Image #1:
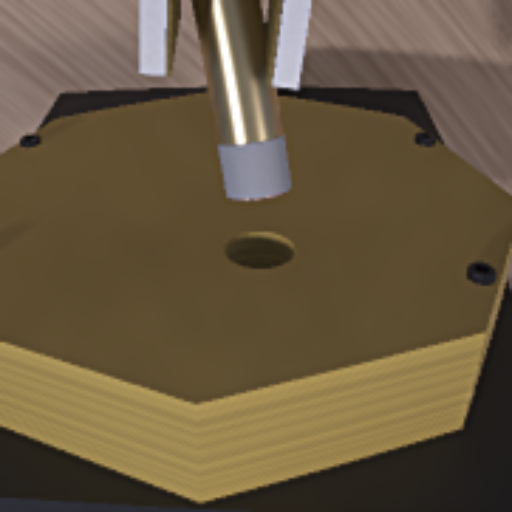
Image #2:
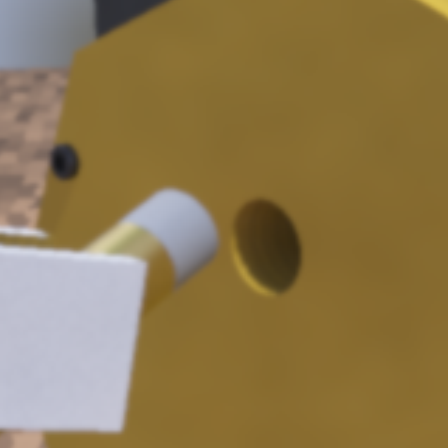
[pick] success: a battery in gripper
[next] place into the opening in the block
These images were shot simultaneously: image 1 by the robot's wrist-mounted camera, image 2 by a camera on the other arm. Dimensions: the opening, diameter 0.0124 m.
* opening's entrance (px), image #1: (259, 249)
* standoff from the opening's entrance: 13.8 mm
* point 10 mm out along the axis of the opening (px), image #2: (208, 263)
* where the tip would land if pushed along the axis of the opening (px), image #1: (259, 265)
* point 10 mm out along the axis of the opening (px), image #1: (259, 198)
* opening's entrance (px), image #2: (265, 247)

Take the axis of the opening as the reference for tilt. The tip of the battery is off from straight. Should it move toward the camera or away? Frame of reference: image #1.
away

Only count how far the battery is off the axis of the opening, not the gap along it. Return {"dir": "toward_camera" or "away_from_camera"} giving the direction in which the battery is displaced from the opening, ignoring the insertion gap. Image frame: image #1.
{"dir": "toward_camera"}

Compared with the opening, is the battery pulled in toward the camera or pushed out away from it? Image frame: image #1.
Pulled in
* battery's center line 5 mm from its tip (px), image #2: (159, 246)
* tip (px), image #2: (184, 227)
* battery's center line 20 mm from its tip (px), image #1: (238, 69)
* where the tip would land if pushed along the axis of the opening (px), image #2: (264, 206)
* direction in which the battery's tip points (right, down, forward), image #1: [0.20, 0.90, 0.40]
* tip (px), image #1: (259, 193)

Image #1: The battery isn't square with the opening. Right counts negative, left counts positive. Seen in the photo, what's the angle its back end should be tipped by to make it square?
-8°

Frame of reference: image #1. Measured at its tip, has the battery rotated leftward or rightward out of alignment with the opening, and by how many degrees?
Rightward, 8°

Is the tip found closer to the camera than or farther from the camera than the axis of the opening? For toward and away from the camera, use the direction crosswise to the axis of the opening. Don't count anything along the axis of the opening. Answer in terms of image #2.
closer
